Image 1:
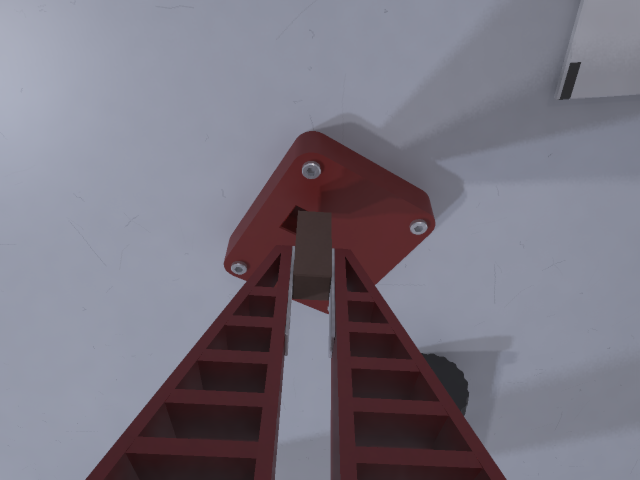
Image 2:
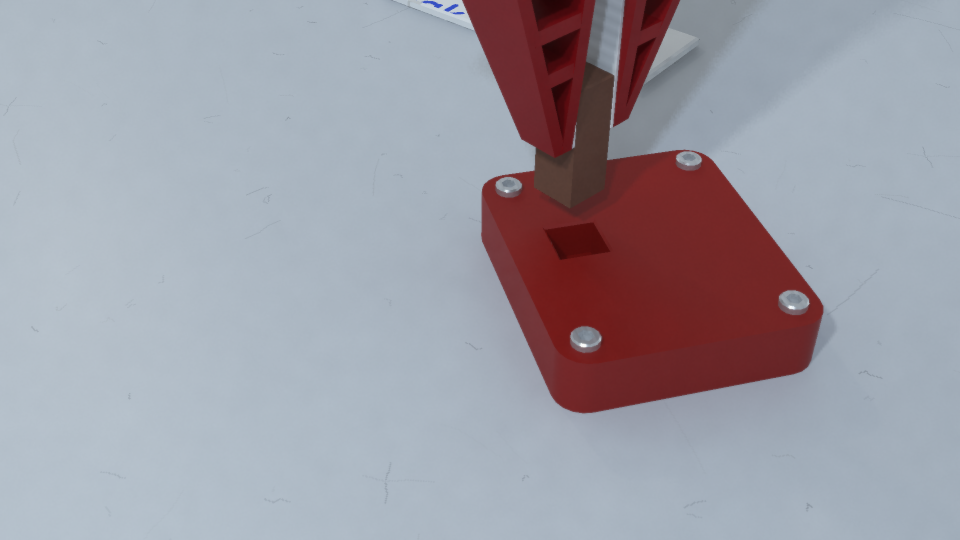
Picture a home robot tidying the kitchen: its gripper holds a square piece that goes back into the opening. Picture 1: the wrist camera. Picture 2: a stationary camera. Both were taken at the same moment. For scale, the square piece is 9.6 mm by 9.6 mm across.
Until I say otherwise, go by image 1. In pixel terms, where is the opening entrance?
(302, 223)
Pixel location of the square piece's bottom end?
(313, 223)
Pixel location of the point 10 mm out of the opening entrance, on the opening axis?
(300, 245)
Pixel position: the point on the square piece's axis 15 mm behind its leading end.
(312, 260)
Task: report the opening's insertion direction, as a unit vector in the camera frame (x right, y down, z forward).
[0.02, -0.68, 0.73]
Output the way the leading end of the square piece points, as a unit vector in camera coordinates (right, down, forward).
[0.02, -0.68, 0.73]
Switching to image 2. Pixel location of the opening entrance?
(577, 238)
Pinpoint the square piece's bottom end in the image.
(568, 189)
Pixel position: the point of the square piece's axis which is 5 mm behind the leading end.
(570, 167)
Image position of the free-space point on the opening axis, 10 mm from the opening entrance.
(580, 195)
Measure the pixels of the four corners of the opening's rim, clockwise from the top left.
(545, 227), (593, 220), (610, 250), (561, 258)
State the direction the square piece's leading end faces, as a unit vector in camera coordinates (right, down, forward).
[-0.01, 0.78, 0.62]
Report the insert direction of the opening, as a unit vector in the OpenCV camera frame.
[-0.01, 0.78, 0.62]
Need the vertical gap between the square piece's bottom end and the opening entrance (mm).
6.7 mm
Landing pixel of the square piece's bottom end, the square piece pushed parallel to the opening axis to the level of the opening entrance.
(567, 217)
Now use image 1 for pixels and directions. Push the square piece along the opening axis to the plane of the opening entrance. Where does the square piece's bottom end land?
(314, 209)
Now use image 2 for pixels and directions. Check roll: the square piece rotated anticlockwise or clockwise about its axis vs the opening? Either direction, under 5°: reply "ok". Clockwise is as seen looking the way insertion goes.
Anticlockwise
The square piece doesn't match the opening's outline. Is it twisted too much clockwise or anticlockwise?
anticlockwise
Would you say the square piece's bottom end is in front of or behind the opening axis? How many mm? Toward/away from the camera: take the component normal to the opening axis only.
Behind, 6.6 mm
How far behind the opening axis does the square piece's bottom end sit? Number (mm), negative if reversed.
6.6
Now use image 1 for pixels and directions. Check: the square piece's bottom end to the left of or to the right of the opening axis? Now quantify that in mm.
Right, 3.6 mm
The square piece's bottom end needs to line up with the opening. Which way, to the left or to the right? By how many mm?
Left, 3.6 mm
